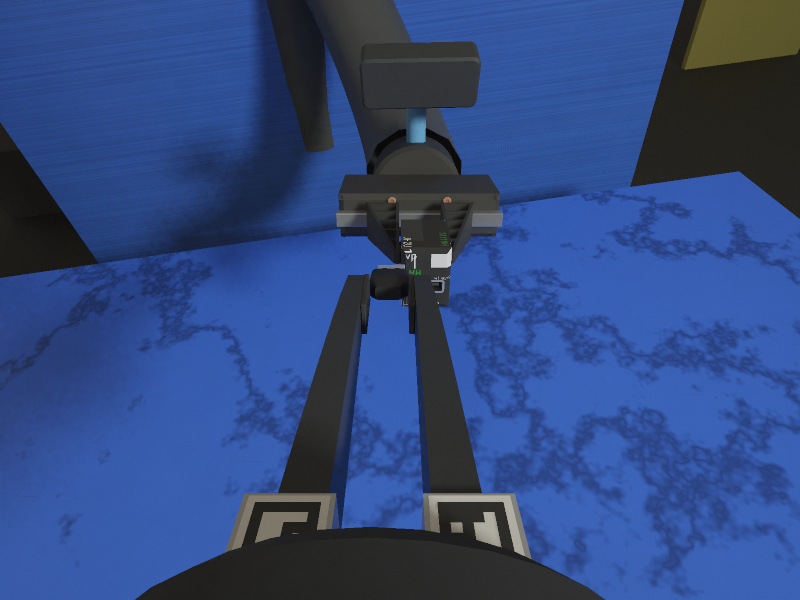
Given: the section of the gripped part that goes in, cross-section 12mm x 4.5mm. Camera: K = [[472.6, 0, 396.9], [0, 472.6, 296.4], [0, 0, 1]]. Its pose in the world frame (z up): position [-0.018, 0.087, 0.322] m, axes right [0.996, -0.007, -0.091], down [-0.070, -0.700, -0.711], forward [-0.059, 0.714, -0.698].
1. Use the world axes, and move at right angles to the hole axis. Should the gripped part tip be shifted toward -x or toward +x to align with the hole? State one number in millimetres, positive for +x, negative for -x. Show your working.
Move to the right ≈ 16.9 mm, along [1.00, 0.01, -0.03]
Move away from the viewer ≈ 15.8 mm, along [-0.03, -0.26, -0.96]
x: 16.9 × 1.0 + 15.8 × -0.03 = 16.4 mm
Answer: 16.4

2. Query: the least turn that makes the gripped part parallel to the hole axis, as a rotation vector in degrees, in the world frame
[8, 0, 1]

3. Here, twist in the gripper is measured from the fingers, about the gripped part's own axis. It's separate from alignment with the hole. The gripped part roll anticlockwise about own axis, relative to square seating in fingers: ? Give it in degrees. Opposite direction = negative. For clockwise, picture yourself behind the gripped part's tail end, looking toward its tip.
1

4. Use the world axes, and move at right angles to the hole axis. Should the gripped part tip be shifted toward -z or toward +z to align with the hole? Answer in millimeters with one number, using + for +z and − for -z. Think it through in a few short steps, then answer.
Move to the right ≈ 16.9 mm, along [1.00, 0.01, -0.03]
Move away from the viewer ≈ 15.8 mm, along [-0.03, -0.26, -0.96]
z: 16.9 × -0.03 + 15.8 × -0.96 = -15.7 mm
Answer: -15.7

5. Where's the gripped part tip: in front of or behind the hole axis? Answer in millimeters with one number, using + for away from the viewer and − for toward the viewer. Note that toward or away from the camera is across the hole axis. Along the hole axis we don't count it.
-15.8

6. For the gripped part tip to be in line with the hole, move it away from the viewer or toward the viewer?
Away

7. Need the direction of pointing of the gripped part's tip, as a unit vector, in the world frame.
[0.00, 0.92, -0.40]

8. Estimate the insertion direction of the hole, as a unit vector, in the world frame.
[-0.02, 0.96, -0.26]

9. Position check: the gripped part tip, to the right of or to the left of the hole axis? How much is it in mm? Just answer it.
Left, 16.9 mm

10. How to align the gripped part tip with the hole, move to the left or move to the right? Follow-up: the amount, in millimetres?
Right, 16.9 mm

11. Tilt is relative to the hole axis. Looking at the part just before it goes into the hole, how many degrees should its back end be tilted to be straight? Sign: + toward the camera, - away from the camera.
-8°

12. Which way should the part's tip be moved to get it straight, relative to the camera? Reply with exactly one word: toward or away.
toward

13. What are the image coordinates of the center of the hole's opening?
(429, 286)

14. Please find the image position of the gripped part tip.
(391, 269)

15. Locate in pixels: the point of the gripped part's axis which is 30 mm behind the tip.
(388, 293)

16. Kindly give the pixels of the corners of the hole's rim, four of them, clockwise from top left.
(416, 281), (442, 281), (441, 291), (416, 291)

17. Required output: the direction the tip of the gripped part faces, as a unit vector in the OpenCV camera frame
[0.03, -0.36, 0.93]

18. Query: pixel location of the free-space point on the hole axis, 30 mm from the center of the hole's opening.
(433, 319)

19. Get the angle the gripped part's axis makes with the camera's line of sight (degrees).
18 degrees

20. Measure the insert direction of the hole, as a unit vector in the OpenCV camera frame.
[0.00, -0.49, 0.87]

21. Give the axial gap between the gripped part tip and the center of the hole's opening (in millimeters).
11.5 mm

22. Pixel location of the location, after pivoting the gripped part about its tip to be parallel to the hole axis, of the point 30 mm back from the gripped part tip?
(390, 303)

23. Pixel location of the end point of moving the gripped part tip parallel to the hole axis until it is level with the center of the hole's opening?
(391, 258)
